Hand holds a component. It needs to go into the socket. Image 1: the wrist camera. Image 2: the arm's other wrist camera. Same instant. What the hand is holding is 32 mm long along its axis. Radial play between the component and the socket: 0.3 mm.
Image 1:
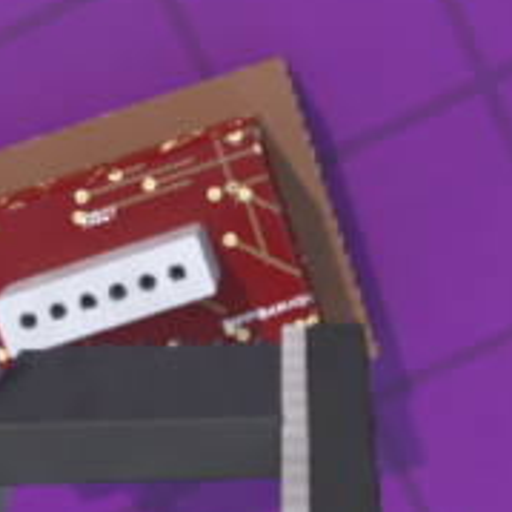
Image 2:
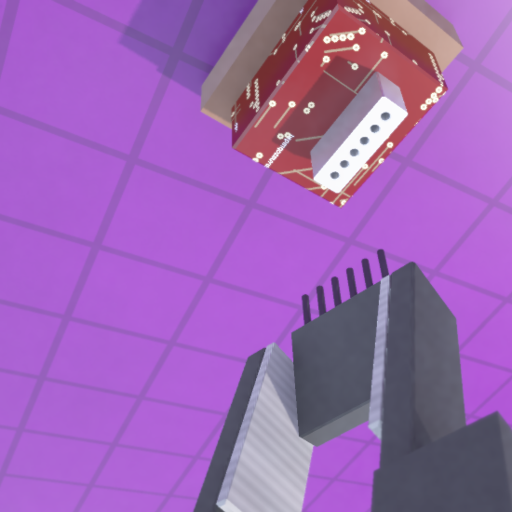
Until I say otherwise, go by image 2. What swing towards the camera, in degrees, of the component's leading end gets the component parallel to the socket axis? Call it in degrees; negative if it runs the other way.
0
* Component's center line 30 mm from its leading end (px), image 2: (361, 404)
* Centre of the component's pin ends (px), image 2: (342, 274)
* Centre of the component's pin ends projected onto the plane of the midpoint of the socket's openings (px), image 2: (327, 176)

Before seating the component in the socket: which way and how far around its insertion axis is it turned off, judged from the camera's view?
clockwise 17°

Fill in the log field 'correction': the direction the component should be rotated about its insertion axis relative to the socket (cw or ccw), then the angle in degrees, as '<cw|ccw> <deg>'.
ccw 17
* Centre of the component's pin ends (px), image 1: (164, 346)
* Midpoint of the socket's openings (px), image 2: (359, 147)
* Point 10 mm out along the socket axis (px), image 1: (89, 316)
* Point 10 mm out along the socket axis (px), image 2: (365, 175)
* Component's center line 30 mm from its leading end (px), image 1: (125, 444)
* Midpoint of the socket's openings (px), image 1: (102, 297)

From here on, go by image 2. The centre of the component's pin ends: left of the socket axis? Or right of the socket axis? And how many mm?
Left, 7.9 mm

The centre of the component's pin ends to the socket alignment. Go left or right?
Right
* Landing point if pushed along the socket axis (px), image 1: (189, 282)

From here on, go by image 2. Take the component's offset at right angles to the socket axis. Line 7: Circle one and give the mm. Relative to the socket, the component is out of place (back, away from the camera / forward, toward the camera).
Back, away from the camera, 5.8 mm

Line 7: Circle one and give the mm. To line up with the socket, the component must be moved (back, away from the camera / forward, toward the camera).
Forward, toward the camera, 5.8 mm
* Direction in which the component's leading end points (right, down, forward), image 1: [-0.01, -0.26, 0.97]

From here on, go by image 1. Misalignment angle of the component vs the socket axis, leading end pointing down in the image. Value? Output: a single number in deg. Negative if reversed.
0
